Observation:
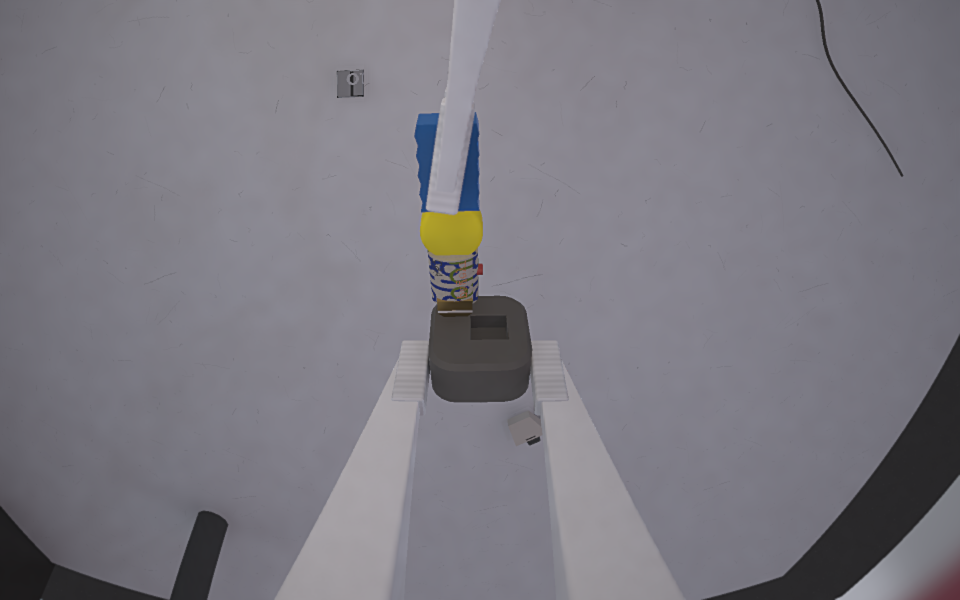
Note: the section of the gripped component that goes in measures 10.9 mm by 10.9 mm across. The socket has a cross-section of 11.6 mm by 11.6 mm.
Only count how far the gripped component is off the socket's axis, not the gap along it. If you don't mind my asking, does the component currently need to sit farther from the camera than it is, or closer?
closer
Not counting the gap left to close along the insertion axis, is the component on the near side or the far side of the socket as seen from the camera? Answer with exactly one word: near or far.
far
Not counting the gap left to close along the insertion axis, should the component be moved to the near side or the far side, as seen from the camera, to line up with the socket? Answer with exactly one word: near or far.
near
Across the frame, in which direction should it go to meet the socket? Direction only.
right
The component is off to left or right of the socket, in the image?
Left
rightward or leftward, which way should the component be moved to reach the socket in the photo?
rightward
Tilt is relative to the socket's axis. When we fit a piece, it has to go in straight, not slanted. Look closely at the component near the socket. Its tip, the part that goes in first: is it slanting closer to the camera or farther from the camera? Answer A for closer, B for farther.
B
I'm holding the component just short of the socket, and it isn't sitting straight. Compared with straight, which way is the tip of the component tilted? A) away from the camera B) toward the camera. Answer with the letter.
A
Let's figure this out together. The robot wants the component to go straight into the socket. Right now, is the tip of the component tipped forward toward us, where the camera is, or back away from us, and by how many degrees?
Back away from us, 6 degrees.
